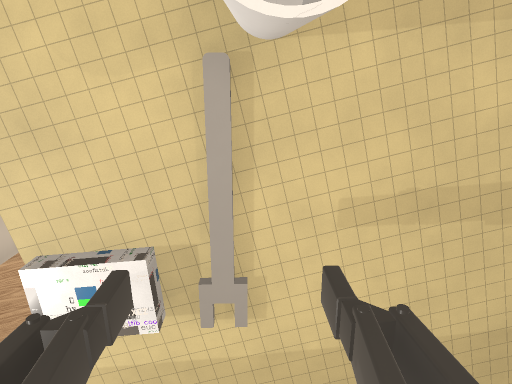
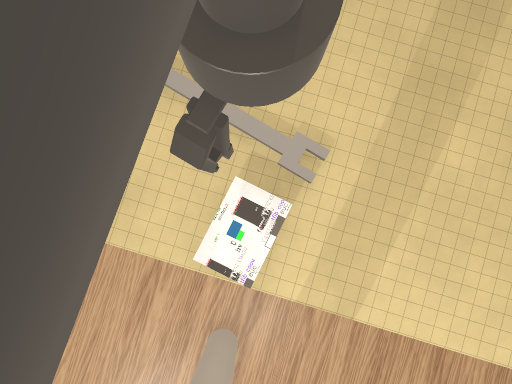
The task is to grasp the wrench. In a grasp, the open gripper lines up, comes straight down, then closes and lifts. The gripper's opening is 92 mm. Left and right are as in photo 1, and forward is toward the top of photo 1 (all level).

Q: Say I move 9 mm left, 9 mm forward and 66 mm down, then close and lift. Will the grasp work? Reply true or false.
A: false

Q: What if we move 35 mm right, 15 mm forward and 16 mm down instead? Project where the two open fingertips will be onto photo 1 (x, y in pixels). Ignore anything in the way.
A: (207, 244) and (382, 241)

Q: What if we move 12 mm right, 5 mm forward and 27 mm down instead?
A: (168, 253) and (332, 249)

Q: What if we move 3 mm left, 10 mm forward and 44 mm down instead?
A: (149, 232) and (301, 230)
